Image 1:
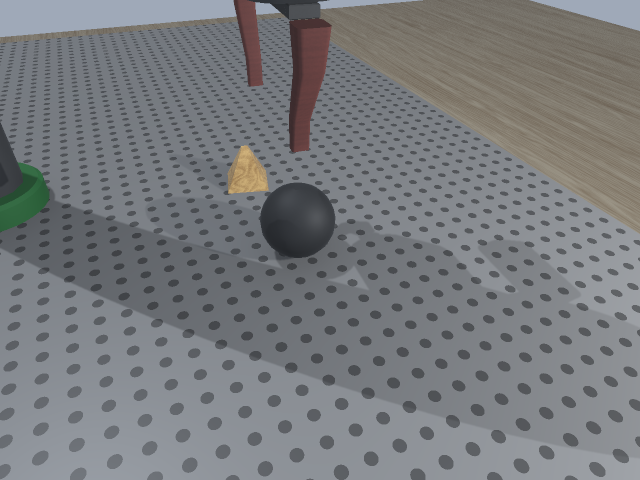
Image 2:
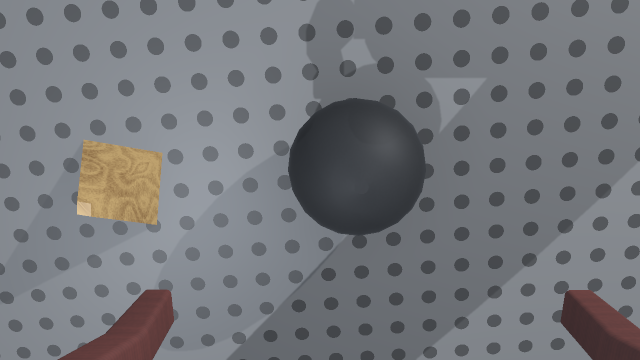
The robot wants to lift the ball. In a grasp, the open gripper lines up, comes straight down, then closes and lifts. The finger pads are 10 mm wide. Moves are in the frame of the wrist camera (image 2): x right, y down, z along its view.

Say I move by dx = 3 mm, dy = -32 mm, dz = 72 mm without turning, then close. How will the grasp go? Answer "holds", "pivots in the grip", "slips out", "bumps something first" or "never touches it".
holds

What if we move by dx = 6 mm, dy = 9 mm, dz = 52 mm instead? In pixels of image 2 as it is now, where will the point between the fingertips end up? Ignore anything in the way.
[367, 291]

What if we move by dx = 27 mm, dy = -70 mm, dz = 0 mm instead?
[476, 18]

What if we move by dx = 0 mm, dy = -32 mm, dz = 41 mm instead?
[354, 176]

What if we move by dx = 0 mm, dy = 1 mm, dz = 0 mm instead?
[366, 313]
